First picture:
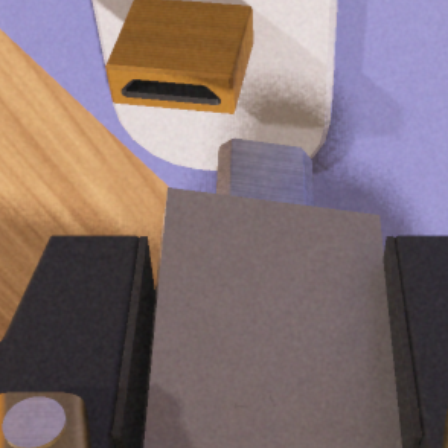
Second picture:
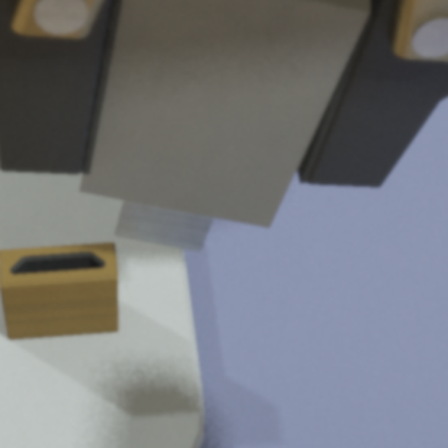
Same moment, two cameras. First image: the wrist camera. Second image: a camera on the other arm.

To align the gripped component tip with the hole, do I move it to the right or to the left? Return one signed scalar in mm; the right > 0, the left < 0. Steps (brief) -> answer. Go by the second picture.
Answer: Tip at [158, 239], hole at [57, 262]
Gap along the axis ≈ 6.0 mm
Pushed straight in, it lands at [156, 266]
Its miss has a component of 99.1 px to the right
Scale that way ≈ 8.11 px/mm
Offset = 99.1 / 8.11 = 12.2 mm
Answer: -12.2
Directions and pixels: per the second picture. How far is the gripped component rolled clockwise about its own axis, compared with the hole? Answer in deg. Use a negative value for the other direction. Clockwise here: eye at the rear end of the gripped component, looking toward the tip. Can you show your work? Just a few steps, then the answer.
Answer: Across its tip, its midline runs from [117, 231] to [198, 246]
Matched to the hole, that would run from [117, 238] to [197, 239]
So it's rolled about 12° clockwise
Answer: +12
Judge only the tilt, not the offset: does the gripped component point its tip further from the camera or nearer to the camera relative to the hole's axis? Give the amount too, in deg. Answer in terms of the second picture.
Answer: 0 degrees
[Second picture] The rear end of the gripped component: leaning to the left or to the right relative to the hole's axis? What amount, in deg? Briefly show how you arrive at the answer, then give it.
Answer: Tip at [158, 239]
30 mm back along its center line: [213, 70]
If it were straight, that would be at [165, 67]
The difference has a component of 48.0 px to the right
At about 10.19 px/mm, that's 48.0 / 10.19 = 4.7 mm
Its rear end leans asin(4.7 / 30) = 9° that way, so its tip points to the left
Answer: Right, 9 degrees
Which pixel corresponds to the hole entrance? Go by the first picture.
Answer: [170, 91]
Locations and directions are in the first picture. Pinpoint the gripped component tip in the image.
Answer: [266, 147]
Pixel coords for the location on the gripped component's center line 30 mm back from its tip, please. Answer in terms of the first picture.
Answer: [266, 377]
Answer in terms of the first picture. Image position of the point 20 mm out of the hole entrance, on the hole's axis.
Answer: [126, 218]
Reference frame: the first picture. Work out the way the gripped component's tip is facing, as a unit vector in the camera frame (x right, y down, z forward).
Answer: [0.00, -0.81, 0.59]
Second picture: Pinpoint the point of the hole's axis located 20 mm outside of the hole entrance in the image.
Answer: [49, 162]
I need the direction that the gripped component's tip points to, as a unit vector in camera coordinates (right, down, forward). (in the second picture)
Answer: [-0.16, 0.48, 0.86]
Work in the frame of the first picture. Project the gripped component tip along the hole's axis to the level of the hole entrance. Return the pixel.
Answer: [274, 112]
